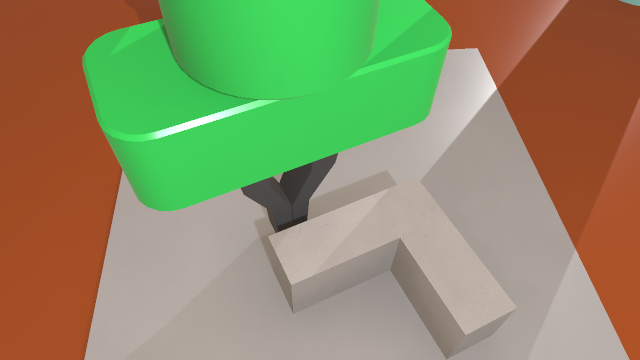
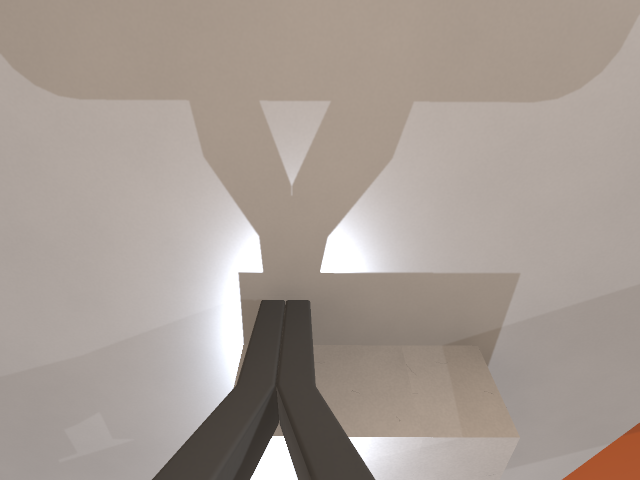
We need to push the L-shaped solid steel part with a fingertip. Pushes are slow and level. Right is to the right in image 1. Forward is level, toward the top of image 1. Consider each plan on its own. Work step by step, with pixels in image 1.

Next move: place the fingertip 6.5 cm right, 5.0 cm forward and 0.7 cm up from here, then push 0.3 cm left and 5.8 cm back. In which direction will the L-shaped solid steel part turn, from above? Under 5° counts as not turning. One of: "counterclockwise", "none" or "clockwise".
Center of mass: [389, 259]
Path: [400, 148] to [405, 231]
Looking along the push, its line passes 1.0 cm left of the center of mass.
Pushing on the left turns it clockwise.
Answer: clockwise

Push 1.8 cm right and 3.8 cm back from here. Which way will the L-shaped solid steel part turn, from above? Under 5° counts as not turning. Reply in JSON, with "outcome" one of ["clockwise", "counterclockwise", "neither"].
Center of mass: [389, 259]
Path: [287, 226] to [321, 292]
Looking along the push, its line passes 3.5 cm right of the center of mass.
Pushing on the right turns it counterclockwise.
Answer: {"outcome": "counterclockwise"}
